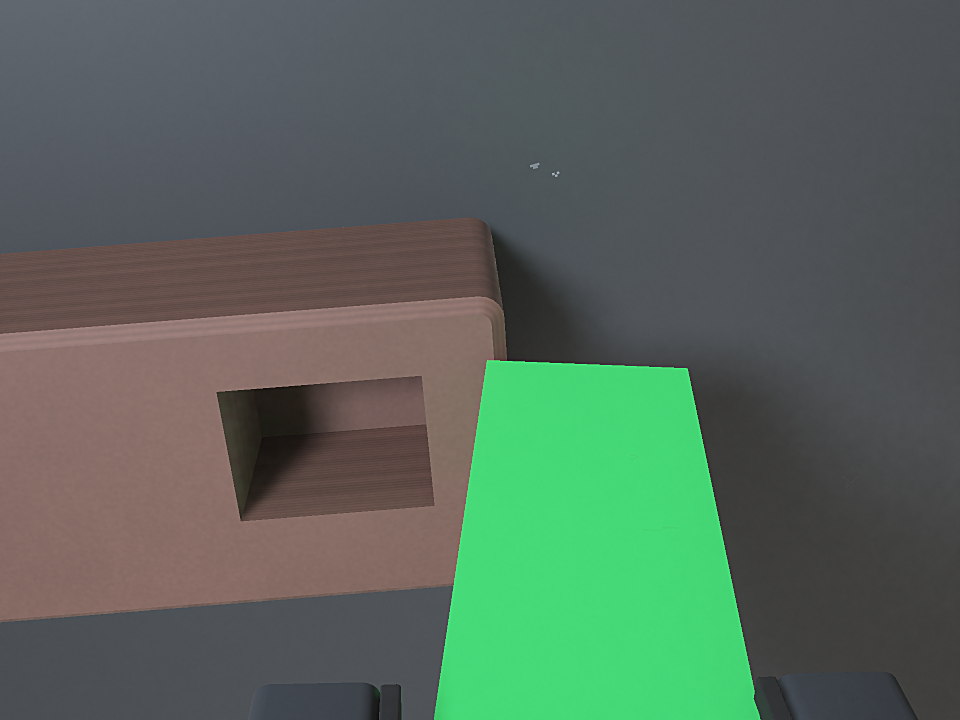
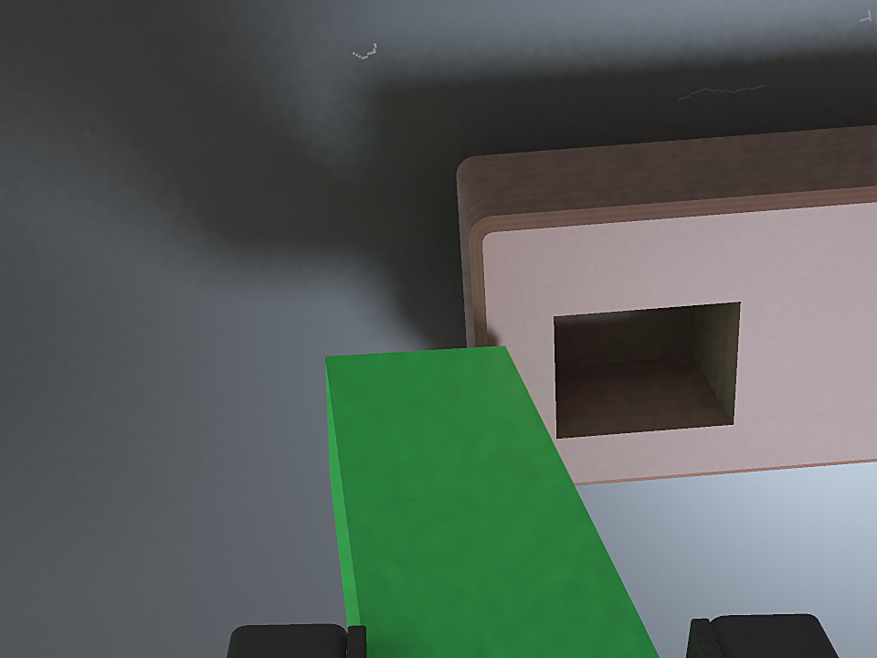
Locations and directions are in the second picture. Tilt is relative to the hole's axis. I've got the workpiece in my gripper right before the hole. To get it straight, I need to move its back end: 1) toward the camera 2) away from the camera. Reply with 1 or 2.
1

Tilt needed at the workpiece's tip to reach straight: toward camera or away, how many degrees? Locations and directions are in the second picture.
Away, 2°

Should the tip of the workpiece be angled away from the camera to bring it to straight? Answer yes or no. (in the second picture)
yes

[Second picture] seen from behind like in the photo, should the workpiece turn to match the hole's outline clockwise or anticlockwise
anticlockwise

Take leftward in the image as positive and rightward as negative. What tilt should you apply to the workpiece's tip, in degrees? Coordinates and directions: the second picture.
-6°

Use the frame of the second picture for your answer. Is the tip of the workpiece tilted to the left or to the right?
The tip is tilted to the left.

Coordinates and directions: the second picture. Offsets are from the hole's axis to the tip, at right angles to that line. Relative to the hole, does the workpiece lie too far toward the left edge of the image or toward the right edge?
It lies too far toward the left edge.

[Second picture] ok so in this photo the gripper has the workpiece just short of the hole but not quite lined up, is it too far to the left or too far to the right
too far to the left
